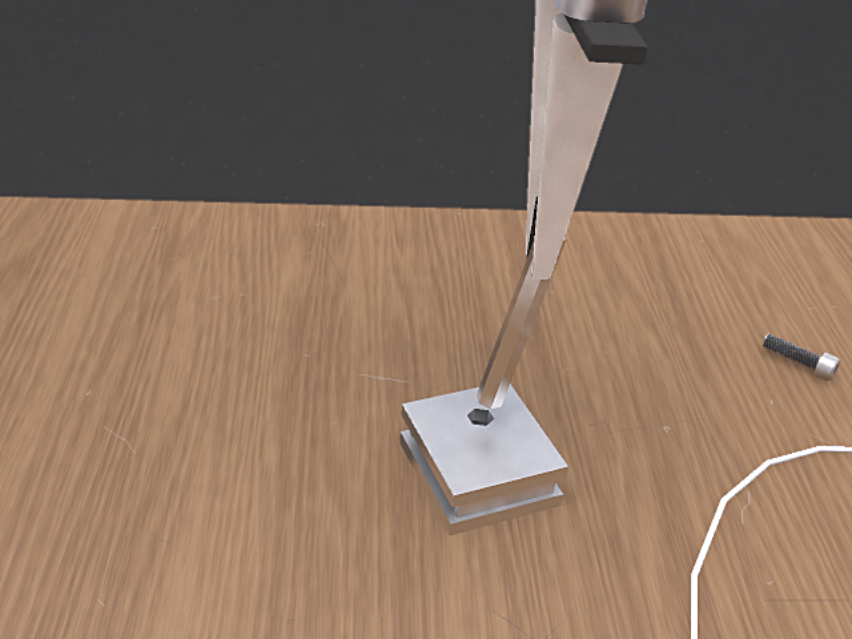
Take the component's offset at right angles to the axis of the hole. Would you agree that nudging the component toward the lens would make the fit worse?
Yes
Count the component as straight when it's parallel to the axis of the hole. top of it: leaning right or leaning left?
right
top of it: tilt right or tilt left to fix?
left
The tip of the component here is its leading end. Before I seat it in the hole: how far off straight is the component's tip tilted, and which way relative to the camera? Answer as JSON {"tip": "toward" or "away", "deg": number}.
{"tip": "toward", "deg": 7}
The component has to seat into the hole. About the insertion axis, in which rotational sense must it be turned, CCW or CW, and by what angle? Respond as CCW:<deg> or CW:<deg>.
CCW:17
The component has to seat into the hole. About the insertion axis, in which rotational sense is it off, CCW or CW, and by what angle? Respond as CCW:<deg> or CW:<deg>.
CW:17
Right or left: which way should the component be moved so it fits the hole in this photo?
left
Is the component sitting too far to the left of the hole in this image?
No
